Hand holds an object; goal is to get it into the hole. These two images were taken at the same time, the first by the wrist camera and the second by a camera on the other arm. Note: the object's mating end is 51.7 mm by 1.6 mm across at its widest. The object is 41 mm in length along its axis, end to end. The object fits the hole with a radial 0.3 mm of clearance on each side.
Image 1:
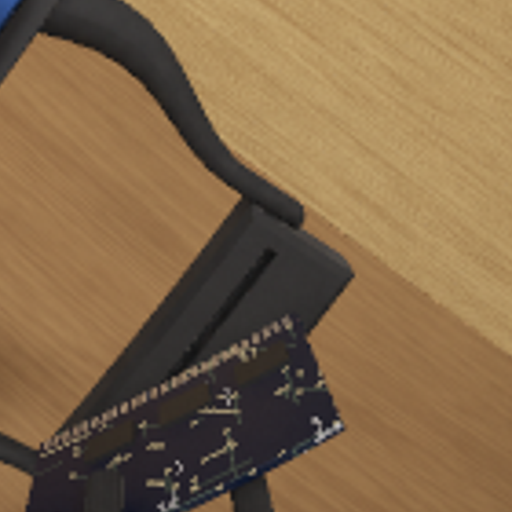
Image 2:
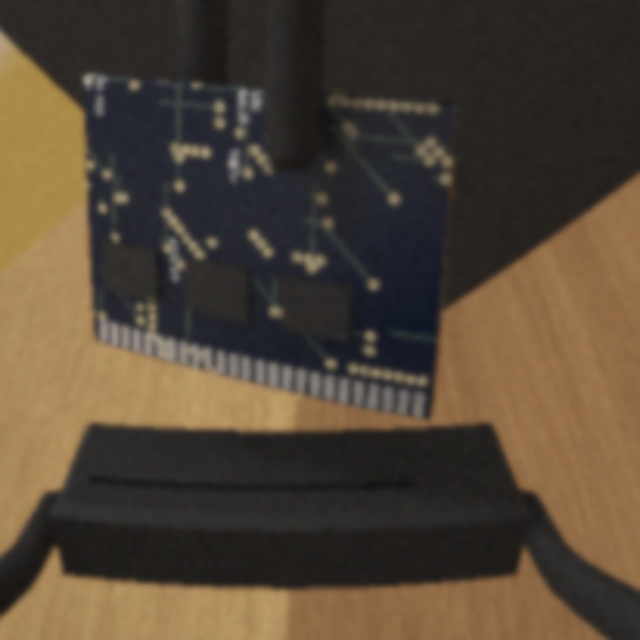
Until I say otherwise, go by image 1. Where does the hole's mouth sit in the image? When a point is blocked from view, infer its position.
(194, 351)

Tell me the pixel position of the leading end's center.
(167, 385)

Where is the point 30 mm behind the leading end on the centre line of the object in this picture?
(171, 474)

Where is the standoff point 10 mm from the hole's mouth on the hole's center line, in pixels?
(194, 370)

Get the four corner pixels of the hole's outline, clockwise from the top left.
(267, 249), (275, 255), (124, 443), (115, 437)

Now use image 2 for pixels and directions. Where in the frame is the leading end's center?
(248, 380)

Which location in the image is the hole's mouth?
(252, 485)

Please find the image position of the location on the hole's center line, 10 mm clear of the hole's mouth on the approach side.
(250, 437)

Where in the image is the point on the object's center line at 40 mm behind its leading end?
(250, 92)

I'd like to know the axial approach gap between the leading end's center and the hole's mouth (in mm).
24 mm

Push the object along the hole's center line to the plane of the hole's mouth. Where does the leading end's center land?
(252, 509)

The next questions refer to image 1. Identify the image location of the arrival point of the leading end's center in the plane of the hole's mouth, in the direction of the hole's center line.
(169, 336)

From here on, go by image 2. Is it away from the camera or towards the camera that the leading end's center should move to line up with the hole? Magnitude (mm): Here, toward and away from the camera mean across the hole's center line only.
Away, 6 mm

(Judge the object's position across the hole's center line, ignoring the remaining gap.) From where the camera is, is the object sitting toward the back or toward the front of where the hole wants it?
front

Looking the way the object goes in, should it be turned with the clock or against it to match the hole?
Against it

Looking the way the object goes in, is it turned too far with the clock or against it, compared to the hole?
With it

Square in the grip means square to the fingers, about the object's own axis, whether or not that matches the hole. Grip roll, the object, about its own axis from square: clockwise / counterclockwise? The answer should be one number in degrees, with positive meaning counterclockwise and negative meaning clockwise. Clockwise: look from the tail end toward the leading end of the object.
28

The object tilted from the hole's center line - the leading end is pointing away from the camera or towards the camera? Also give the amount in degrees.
Towards, 3°

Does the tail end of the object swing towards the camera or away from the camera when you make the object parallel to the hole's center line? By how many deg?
Towards, 3°
